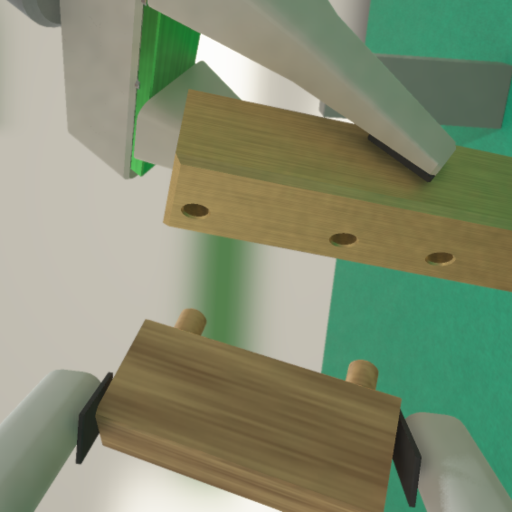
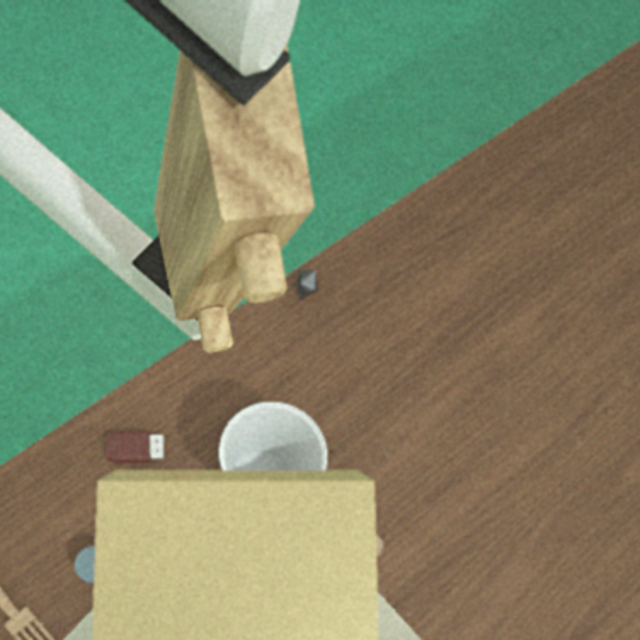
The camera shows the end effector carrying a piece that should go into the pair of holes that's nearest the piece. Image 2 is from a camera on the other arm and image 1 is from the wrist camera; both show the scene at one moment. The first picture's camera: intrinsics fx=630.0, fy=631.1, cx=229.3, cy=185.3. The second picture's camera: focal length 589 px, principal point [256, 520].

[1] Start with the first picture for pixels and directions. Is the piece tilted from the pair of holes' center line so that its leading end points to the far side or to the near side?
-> Far side
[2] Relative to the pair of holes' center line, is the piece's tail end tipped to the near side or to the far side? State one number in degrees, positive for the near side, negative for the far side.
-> 14
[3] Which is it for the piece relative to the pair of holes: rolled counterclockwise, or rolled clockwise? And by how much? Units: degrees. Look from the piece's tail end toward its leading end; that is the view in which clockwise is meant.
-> Counterclockwise, 12°
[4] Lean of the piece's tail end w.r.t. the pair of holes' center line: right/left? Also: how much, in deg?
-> Left, 13°
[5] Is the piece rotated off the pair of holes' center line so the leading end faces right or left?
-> Right
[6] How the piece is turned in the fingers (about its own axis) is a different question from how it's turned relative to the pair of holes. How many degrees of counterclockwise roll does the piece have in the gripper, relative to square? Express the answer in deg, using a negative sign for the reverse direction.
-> 1
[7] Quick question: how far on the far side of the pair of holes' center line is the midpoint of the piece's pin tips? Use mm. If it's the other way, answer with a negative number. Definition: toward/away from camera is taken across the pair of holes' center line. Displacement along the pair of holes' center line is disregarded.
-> -4.8
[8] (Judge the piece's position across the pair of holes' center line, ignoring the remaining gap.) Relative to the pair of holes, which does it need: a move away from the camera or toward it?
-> away
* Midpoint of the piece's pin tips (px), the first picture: [276, 340]
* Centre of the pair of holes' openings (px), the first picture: [270, 226]
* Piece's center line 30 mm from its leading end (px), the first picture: [232, 468]
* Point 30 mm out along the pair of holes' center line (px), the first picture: [260, 338]
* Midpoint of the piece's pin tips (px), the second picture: [238, 327]
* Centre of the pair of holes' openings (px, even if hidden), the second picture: [269, 503]
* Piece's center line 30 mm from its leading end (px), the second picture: [203, 149]
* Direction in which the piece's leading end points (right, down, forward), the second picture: [0.19, 0.97, 0.14]
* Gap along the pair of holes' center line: 31.9 mm
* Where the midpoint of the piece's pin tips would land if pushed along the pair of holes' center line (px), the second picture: [237, 505]
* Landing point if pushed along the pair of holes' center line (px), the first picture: [286, 217]
